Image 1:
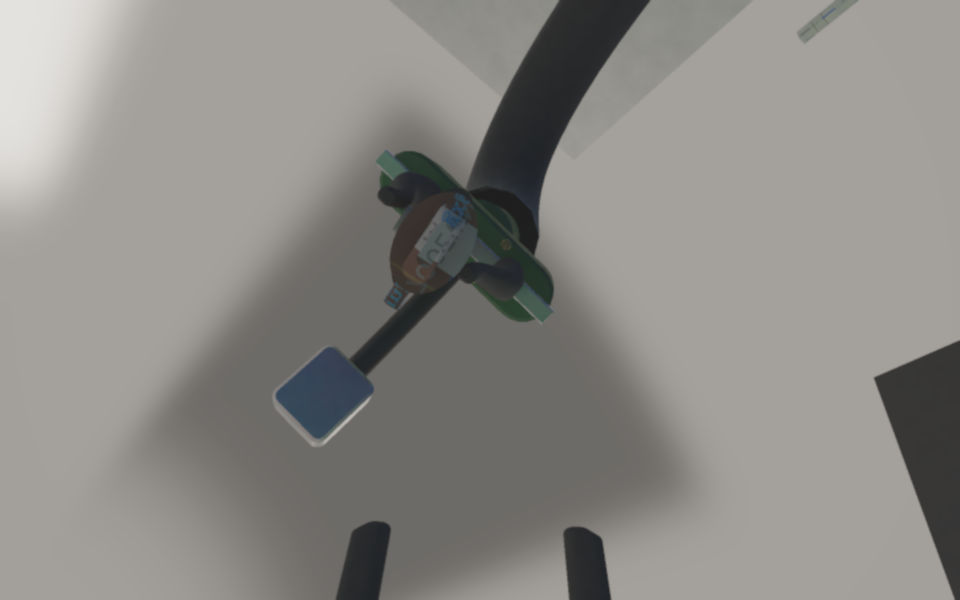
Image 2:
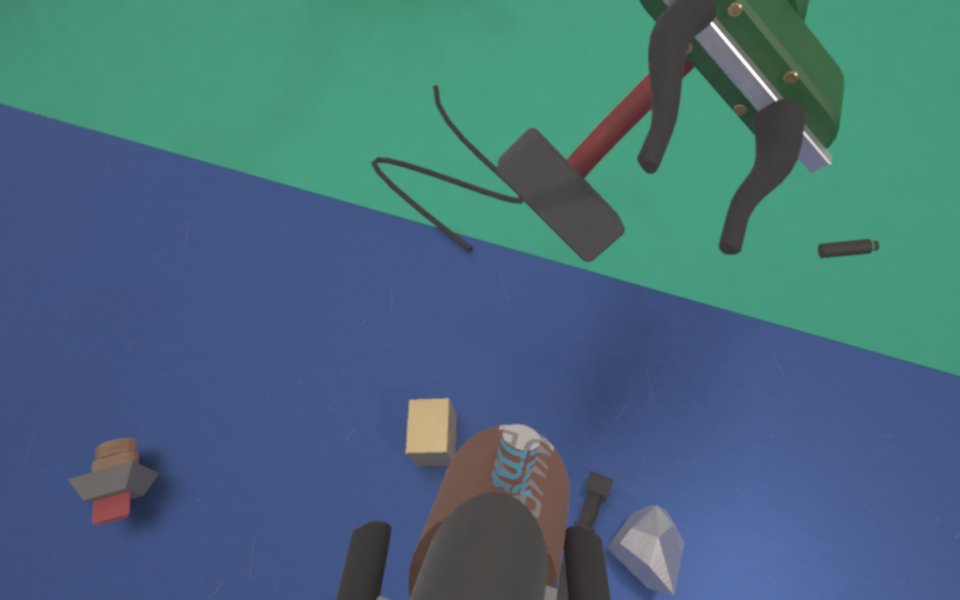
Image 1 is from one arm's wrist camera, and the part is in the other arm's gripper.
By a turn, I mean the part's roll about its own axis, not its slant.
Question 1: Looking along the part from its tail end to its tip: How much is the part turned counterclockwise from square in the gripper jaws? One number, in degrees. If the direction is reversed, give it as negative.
-10
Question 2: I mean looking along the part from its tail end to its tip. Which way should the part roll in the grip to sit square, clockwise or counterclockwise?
counterclockwise
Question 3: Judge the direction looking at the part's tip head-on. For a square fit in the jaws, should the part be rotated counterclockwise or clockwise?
clockwise
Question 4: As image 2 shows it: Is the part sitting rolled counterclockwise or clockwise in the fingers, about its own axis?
clockwise
